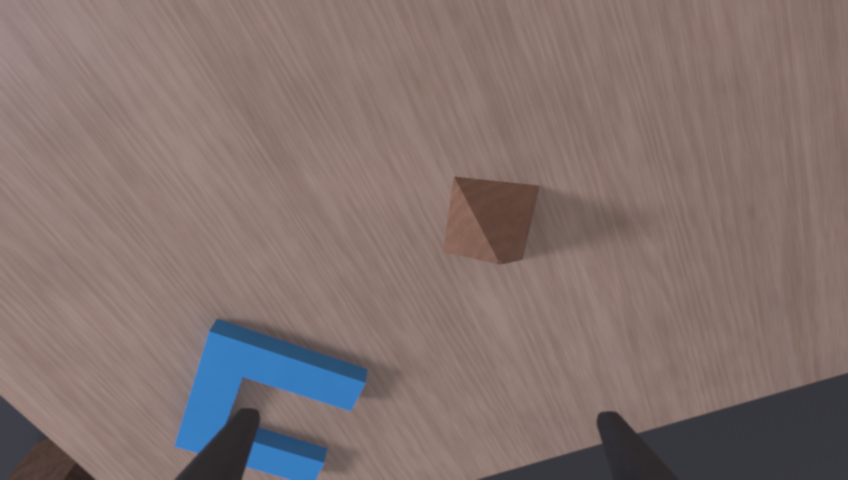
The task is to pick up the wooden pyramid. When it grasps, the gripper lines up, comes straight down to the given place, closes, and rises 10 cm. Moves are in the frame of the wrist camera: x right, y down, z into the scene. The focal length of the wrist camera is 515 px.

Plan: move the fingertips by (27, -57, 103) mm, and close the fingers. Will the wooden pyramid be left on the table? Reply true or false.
true

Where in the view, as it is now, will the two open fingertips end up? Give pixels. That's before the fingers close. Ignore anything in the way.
(378, 233) and (581, 234)

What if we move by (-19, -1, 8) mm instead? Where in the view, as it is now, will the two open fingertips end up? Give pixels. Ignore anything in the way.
(209, 401) and (528, 404)

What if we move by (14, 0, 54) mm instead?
(336, 370) and (587, 372)
